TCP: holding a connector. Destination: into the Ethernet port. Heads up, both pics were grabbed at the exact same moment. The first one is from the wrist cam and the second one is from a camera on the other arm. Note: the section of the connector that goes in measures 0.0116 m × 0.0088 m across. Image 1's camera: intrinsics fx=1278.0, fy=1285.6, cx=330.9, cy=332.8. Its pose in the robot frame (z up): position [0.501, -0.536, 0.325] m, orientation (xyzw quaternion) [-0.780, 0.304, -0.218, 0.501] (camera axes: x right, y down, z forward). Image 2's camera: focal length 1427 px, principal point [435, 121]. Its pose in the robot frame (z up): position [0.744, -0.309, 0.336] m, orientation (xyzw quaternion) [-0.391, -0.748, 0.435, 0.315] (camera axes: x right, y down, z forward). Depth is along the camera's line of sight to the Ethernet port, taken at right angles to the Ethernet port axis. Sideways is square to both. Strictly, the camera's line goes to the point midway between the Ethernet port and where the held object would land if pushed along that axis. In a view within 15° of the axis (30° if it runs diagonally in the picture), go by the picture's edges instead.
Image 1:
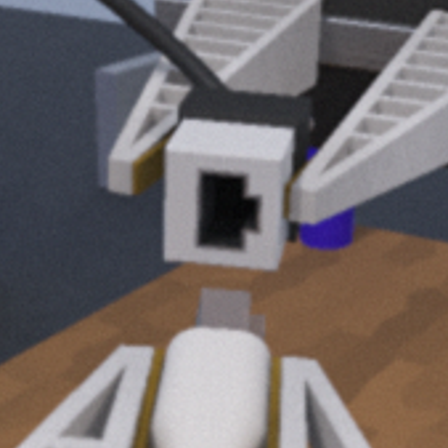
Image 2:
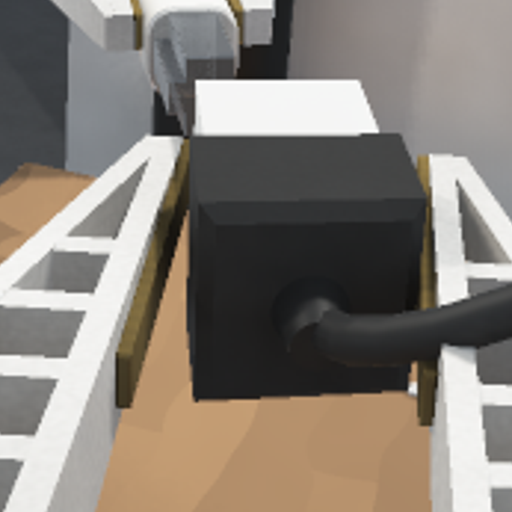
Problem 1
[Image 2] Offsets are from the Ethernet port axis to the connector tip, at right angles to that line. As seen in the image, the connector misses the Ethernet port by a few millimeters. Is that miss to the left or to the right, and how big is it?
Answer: To the left, 6.3 mm
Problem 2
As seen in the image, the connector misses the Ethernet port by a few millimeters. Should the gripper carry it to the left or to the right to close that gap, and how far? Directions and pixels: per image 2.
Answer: To the right, 6.3 mm
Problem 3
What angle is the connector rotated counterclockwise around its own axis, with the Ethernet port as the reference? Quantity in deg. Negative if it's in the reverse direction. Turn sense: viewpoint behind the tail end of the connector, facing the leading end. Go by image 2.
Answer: -1
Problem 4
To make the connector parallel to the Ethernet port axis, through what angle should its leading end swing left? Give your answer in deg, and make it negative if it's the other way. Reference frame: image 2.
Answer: 5
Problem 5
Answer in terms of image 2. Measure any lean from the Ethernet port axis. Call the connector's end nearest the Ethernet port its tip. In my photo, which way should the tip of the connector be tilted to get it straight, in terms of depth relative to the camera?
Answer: Toward the camera
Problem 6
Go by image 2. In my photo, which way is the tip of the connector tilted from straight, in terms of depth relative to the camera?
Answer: Away from the camera
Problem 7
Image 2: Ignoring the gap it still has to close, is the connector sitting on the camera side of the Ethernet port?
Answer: No
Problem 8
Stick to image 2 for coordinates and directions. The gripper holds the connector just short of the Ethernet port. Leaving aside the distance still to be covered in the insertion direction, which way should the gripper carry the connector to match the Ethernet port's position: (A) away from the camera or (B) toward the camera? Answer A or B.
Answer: B
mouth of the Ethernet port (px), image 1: [221, 210]
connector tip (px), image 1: [224, 328]
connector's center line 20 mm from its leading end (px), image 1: [215, 396]
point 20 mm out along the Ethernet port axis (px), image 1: [199, 258]
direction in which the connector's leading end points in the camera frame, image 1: [-0.02, -0.42, 0.91]
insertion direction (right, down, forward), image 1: [0.08, -0.42, 0.90]
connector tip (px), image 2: [210, 96]
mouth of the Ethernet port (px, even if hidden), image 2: [274, 154]
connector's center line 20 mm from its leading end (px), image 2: [187, 39]
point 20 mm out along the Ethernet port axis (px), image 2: [257, 83]
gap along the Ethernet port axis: 0.0295 m
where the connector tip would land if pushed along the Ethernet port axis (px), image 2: [226, 201]
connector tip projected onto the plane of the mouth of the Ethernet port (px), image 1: [253, 250]
